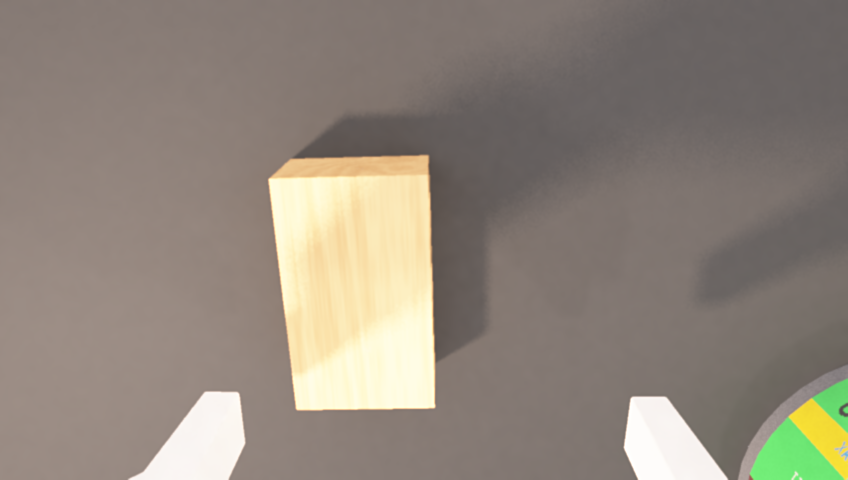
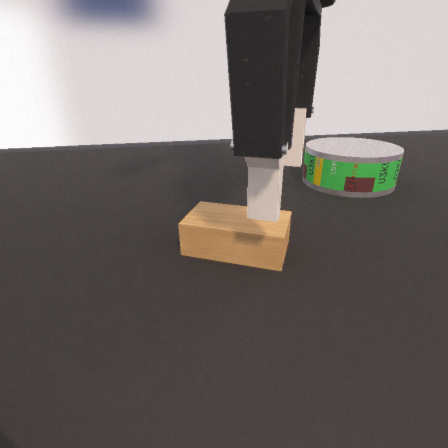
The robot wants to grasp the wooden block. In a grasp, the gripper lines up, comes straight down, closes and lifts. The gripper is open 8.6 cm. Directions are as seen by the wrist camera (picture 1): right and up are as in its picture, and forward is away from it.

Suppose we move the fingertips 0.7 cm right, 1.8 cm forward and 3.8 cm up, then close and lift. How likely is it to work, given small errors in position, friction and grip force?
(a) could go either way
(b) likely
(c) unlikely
a
